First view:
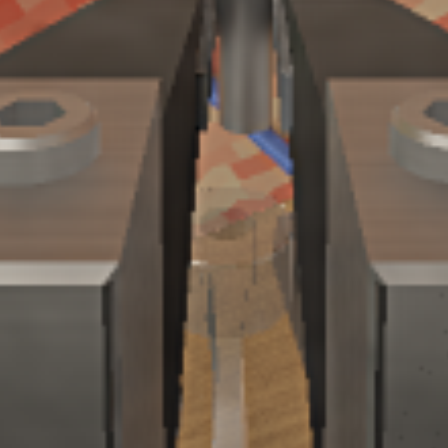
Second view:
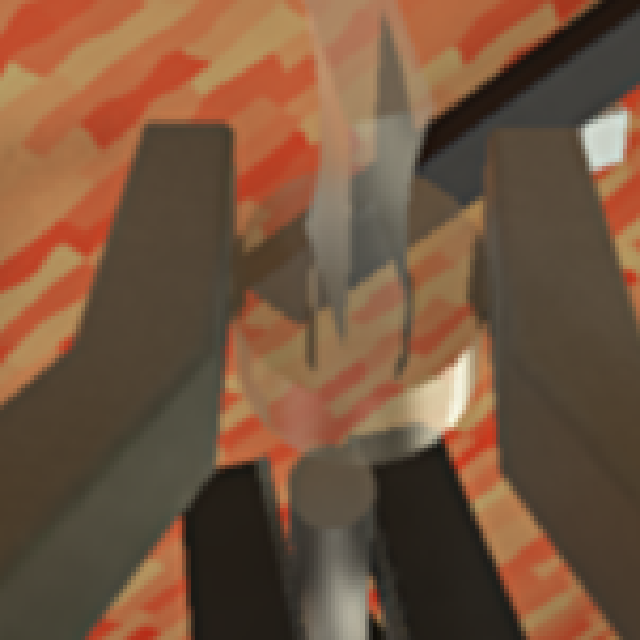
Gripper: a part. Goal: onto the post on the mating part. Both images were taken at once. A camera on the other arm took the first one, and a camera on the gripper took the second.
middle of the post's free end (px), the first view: [245, 120]
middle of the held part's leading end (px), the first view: [226, 223]
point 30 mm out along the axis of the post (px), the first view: [246, 339]
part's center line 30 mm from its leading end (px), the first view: [229, 426]
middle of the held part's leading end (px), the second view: [357, 348]
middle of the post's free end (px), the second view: [330, 486]
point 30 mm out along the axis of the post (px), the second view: [332, 285]
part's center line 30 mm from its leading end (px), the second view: [365, 96]
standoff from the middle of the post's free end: 15 mm
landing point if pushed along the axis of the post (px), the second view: [354, 444]
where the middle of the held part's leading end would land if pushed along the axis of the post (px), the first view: [224, 109]
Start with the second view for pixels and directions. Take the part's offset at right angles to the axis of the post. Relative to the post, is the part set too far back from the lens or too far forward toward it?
Too far back from the lens, 3 mm.
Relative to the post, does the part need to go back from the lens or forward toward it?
Forward toward the lens, 3 mm.
